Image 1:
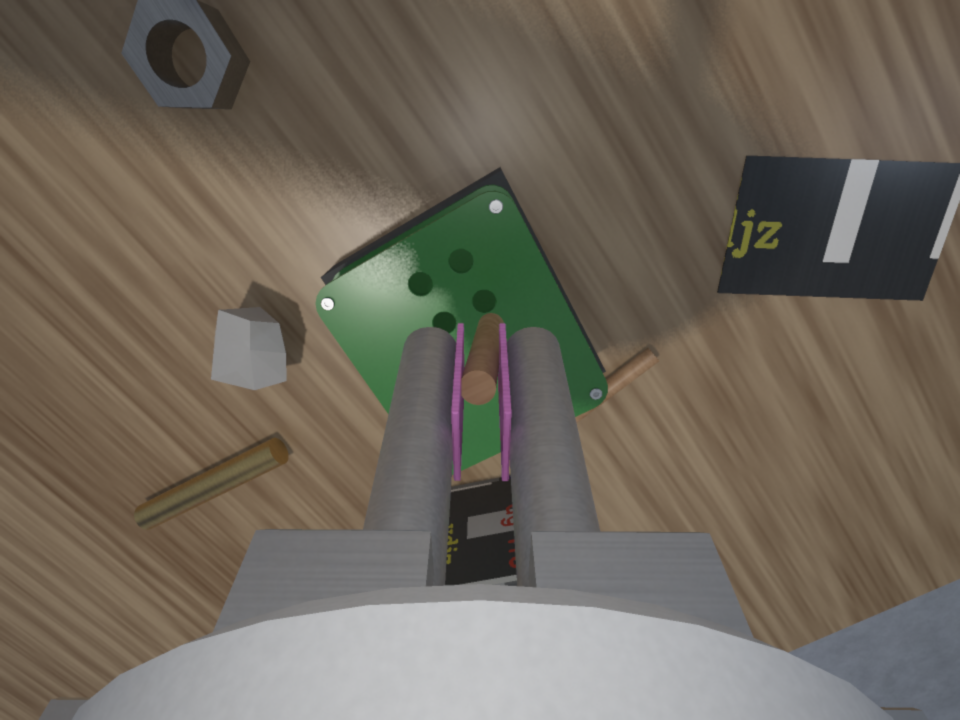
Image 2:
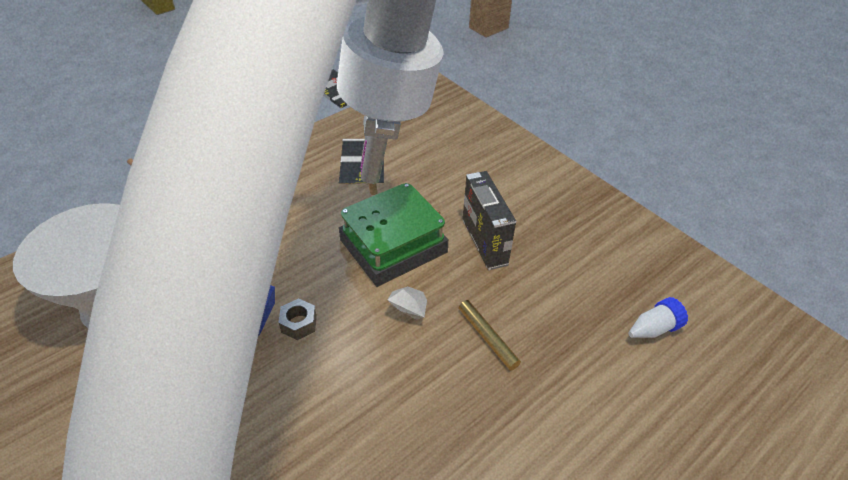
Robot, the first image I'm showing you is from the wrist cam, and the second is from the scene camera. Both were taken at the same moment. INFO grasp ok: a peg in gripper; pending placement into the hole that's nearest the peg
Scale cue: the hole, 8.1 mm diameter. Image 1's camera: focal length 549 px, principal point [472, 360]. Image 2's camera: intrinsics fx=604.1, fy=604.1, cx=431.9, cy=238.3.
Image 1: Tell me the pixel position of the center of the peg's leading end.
[491, 325]
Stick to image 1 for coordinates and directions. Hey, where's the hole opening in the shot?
[484, 301]
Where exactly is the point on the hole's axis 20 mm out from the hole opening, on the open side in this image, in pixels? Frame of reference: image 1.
[484, 320]
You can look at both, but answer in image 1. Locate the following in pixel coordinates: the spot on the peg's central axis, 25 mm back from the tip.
[485, 351]
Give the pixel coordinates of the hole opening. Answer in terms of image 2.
[375, 213]
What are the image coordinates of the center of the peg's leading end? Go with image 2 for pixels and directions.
[373, 192]
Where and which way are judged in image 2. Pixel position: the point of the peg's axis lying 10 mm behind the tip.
[372, 185]
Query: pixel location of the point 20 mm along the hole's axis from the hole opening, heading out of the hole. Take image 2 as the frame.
[374, 198]
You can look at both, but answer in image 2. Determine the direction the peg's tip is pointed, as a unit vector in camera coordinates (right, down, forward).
[0.04, 0.63, 0.78]
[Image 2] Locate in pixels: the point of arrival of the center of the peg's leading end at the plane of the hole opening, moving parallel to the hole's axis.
[375, 211]
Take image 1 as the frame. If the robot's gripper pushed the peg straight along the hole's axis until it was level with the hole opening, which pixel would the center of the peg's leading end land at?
[489, 299]
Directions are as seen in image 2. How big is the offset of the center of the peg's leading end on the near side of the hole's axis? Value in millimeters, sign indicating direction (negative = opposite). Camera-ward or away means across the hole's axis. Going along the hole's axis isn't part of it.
-2.0
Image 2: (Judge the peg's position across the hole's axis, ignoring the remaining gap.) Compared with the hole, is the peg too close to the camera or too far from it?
Too far
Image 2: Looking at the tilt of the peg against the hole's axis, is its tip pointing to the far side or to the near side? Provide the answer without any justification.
far side
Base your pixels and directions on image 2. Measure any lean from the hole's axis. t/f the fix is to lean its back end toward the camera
false
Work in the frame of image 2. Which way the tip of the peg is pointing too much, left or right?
It points too much to the right.
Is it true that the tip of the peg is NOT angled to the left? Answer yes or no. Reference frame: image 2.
yes
